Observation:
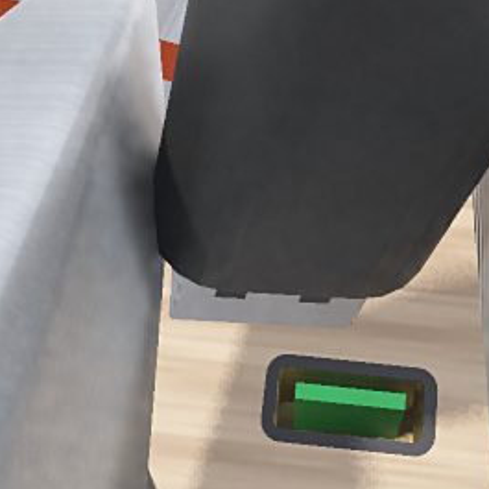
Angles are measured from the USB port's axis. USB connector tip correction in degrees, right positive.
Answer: 9
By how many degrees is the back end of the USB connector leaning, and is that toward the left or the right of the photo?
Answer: 9°, toward the right.
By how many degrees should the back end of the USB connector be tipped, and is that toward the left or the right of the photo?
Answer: 9°, toward the left.
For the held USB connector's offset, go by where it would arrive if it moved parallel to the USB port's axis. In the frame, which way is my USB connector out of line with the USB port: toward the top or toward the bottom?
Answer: bottom
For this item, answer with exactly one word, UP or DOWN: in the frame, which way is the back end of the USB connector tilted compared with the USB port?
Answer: UP
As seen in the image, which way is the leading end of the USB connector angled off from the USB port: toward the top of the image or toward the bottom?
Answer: bottom
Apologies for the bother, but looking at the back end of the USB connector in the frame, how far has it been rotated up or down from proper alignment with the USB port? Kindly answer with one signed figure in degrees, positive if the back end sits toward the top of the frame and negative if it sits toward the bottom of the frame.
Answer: +2°
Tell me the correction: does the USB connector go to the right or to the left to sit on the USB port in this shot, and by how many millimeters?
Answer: To the right, 7.4 millimeters
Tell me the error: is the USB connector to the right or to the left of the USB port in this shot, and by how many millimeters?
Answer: To the left, 7.4 millimeters
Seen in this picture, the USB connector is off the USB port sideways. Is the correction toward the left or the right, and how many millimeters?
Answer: Toward the right, 7.4 mm
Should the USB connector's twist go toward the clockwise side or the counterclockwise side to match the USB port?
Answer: clockwise
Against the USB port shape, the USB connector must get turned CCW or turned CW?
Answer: CW
